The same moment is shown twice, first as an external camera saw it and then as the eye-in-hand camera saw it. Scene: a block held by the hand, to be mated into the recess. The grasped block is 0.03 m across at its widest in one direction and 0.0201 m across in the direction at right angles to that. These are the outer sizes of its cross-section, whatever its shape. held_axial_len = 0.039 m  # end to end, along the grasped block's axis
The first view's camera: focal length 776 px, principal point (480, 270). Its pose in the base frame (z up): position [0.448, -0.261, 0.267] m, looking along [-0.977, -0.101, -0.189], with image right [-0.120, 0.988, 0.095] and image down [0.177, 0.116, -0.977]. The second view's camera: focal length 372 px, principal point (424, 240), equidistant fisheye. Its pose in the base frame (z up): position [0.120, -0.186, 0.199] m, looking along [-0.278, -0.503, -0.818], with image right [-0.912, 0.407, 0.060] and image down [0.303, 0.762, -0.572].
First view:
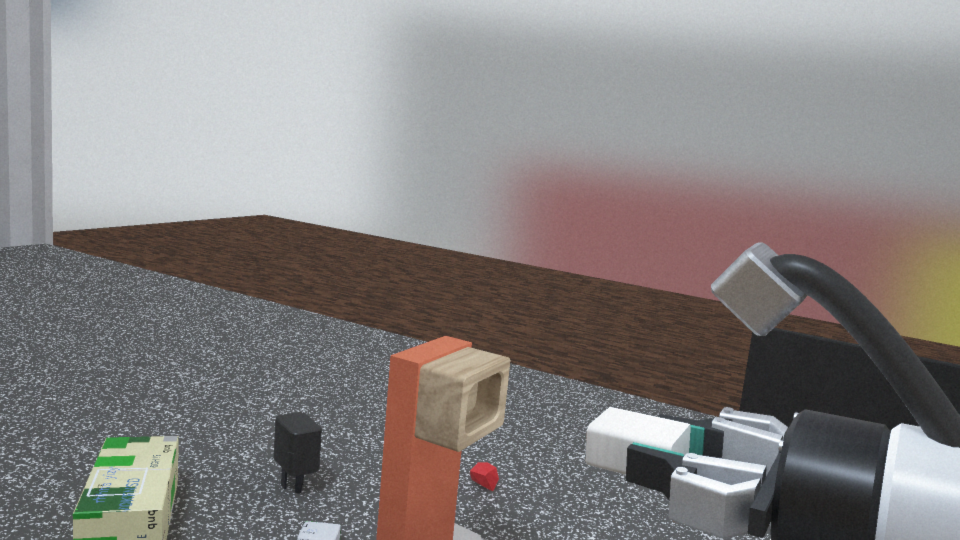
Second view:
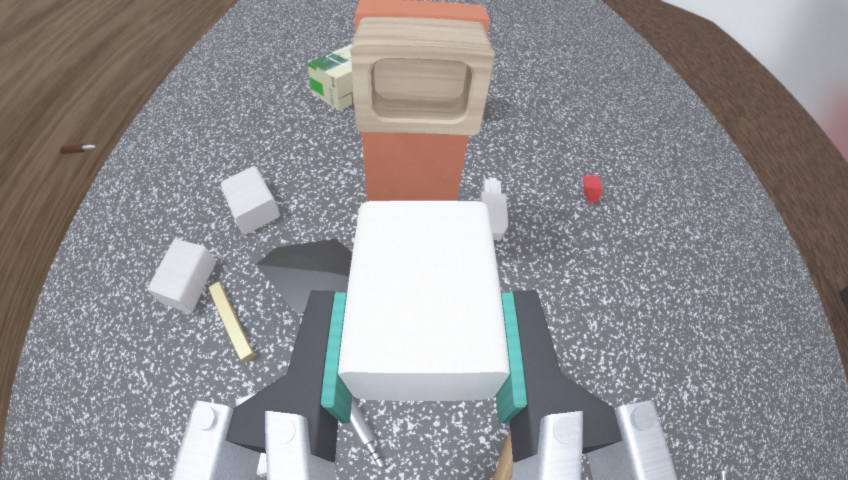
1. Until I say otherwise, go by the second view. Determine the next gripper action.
Tilt the block's back end 4 degrees to the far side, pivoting on its leading end. Twist it 3 degrees clockwise, as seen from its back end. Then push it straight in.
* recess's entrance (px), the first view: (485, 403)
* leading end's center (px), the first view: (598, 435)
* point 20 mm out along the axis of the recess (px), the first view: (519, 413)
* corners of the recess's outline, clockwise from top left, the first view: (469, 387), (504, 371), (499, 417), (465, 437)
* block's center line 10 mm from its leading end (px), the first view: (618, 439)
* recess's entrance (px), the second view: (420, 92)
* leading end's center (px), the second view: (424, 229)
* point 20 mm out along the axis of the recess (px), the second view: (421, 125)
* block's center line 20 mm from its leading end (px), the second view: (424, 300)
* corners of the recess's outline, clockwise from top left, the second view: (370, 60), (474, 64), (465, 122), (372, 119)
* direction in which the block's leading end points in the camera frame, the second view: [0.00, -0.78, 0.63]
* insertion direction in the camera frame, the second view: [-0.02, -0.82, 0.57]
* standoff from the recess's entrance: 62.2 mm
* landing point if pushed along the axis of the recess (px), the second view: (420, 90)
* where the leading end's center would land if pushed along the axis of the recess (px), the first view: (485, 401)
